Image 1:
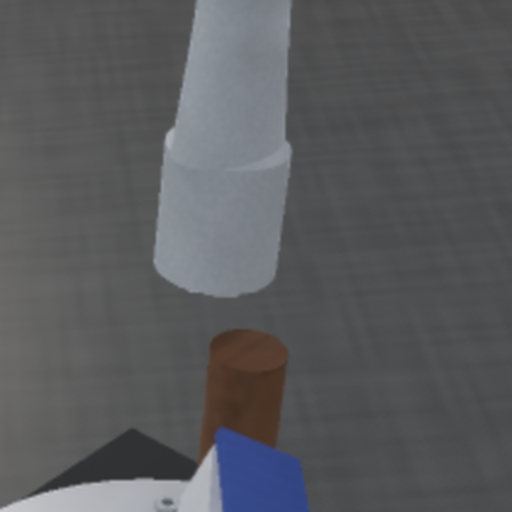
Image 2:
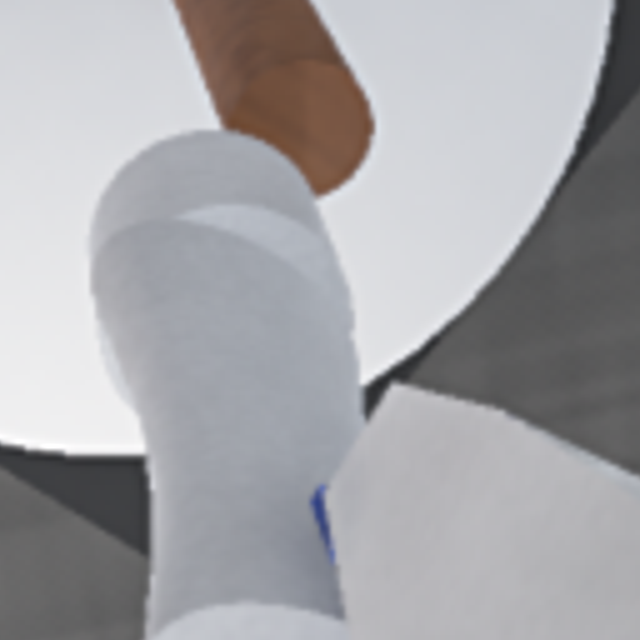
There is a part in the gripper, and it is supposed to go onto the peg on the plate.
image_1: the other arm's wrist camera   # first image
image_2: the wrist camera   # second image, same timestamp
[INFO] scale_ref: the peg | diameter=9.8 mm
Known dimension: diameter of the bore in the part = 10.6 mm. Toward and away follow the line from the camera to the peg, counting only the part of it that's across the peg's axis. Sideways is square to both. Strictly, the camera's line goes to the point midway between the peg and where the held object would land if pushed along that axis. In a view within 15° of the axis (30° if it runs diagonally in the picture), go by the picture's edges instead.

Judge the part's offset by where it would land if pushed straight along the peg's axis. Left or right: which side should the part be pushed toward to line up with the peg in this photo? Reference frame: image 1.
right
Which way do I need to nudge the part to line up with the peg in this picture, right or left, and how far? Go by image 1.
Right, 5.4 mm
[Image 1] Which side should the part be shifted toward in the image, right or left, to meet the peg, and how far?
Right, 5.4 mm
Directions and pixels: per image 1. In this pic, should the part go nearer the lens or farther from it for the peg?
Nearer
